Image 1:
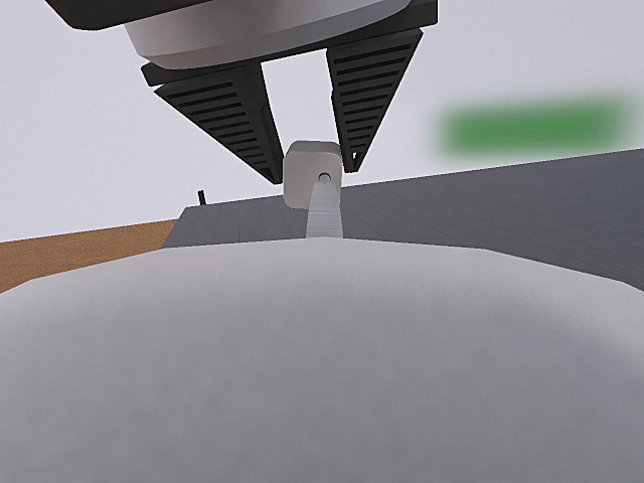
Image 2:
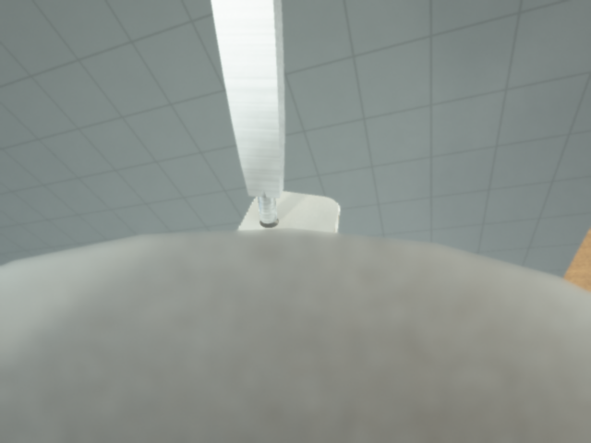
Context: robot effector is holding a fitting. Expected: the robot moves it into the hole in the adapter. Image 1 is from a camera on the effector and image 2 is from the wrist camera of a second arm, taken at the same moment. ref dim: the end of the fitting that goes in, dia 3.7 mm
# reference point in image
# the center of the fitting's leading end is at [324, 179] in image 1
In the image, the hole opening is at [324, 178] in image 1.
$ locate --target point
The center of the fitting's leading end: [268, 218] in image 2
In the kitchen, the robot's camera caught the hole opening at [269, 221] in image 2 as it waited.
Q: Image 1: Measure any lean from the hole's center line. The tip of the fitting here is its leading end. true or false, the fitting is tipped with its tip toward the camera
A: true

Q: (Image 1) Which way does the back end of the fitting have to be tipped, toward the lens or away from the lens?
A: Toward the lens

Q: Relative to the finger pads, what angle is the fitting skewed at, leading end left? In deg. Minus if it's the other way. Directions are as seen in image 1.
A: 0

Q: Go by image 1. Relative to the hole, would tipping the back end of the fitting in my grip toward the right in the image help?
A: No

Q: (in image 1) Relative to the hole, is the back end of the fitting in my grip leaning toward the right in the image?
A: Yes
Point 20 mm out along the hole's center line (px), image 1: [321, 200]
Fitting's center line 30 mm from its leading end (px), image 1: [324, 223]
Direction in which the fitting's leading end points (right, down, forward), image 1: [0.01, -0.56, 0.83]
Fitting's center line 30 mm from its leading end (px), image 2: [254, 71]
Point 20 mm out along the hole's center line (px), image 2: [263, 138]
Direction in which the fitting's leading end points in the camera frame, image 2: [0.04, 0.81, 0.59]
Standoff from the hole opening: 0.8 mm
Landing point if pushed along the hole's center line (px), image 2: [268, 221]
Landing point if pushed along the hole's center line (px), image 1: [324, 178]

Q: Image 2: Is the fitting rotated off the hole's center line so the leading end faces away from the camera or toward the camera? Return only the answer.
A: Toward
